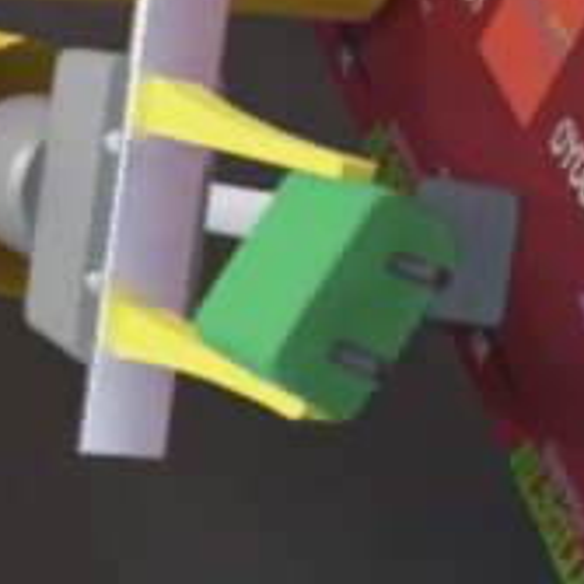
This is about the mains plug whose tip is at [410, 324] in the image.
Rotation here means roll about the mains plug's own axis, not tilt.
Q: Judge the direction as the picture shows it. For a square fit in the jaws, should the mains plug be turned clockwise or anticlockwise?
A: Anticlockwise
